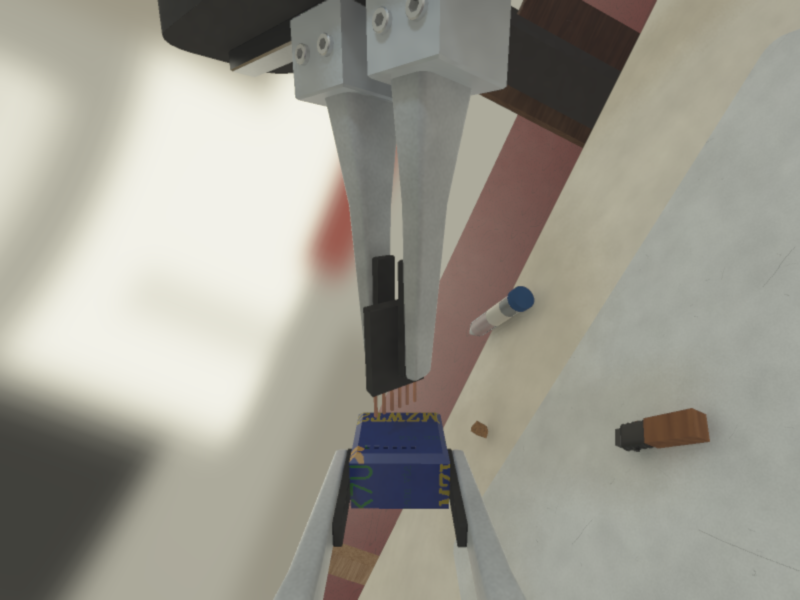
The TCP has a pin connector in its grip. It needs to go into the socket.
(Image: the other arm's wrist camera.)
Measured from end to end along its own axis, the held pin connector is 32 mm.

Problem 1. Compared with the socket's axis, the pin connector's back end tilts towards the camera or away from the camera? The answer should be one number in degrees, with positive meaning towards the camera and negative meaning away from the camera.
7.5
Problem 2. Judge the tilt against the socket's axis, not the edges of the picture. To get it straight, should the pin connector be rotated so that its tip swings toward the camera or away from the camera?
Toward the camera
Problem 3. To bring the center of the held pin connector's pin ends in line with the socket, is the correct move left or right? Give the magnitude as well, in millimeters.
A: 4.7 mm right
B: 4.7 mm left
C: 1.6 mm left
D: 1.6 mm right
C
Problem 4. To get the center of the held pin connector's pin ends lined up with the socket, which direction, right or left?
left
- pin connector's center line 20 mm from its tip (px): [395, 345]
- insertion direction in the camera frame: [0.00, 0.97, 0.23]
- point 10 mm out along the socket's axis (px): [390, 414]
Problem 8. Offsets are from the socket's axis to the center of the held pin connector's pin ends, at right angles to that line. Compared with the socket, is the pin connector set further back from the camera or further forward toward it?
Further back
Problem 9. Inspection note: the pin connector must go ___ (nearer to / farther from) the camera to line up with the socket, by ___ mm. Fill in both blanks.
Nearer to, 3.8 mm
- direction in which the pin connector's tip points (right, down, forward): [0.01, 0.93, 0.36]
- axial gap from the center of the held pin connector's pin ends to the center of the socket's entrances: 9.7 mm
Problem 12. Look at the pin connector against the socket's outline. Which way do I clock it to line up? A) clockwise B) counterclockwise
A
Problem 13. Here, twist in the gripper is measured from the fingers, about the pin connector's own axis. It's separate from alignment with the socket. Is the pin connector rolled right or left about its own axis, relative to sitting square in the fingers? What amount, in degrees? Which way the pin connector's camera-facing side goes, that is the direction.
17.1° left
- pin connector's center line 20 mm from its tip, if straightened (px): [395, 341]
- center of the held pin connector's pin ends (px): [395, 408]
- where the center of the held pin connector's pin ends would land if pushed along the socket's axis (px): [396, 439]
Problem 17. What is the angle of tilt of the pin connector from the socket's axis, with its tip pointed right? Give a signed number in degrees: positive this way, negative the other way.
0.2
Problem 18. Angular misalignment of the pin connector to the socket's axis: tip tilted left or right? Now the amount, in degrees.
0.2° right
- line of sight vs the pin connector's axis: 53.1°
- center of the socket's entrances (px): [390, 447]
